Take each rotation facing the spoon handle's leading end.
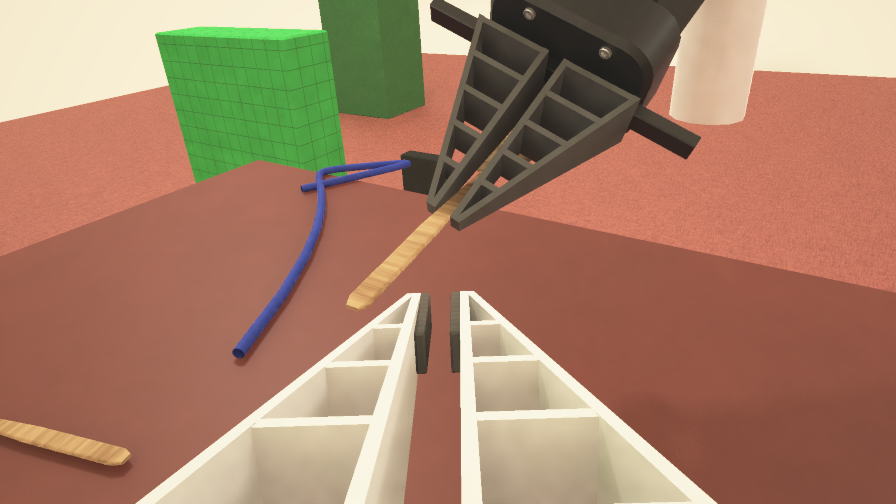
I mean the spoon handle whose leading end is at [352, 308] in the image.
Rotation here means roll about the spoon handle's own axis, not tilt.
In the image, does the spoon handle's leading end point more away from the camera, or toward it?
toward
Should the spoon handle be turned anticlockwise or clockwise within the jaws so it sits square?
clockwise
